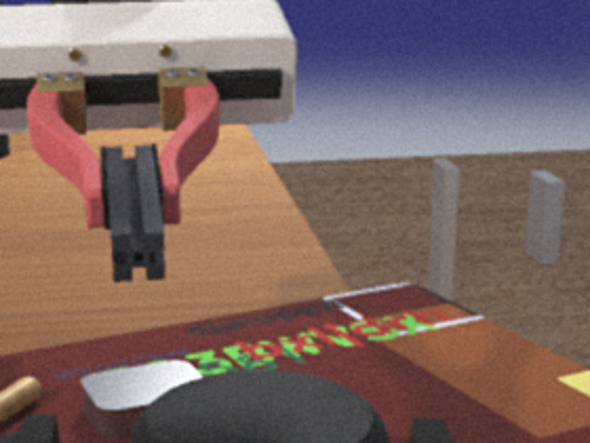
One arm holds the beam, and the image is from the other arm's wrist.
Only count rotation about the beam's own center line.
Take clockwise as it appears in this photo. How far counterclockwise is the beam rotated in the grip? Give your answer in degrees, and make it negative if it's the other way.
0
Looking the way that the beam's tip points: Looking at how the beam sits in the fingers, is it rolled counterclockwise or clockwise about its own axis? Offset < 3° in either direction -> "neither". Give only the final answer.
neither
